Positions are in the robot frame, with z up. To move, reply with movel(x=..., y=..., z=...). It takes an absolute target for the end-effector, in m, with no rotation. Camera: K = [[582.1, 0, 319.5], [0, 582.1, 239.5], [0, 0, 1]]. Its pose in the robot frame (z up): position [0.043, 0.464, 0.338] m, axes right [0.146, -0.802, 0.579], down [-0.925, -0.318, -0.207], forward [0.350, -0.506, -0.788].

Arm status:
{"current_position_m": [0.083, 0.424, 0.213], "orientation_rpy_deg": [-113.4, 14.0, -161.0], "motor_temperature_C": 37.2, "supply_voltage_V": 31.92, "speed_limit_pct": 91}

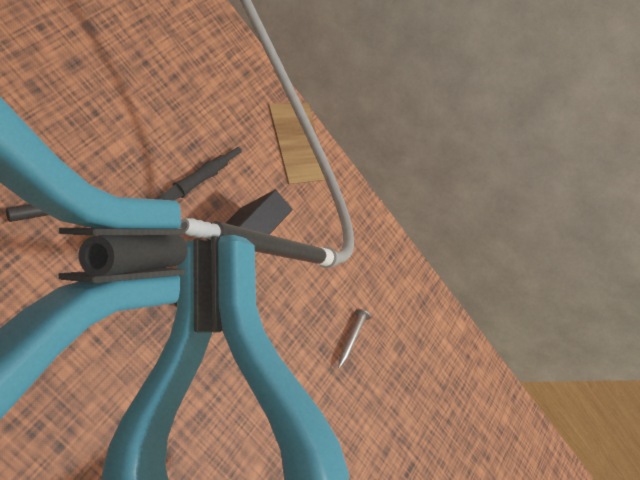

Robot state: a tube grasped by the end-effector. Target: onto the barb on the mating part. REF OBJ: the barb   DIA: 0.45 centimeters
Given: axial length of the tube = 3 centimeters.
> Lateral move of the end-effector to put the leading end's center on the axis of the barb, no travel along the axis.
movel(x=0.090, y=0.427, z=0.212)
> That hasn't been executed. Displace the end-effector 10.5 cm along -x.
movel(x=-0.022, y=0.424, z=0.213)
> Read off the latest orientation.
[-113.4, 14.0, -161.0]
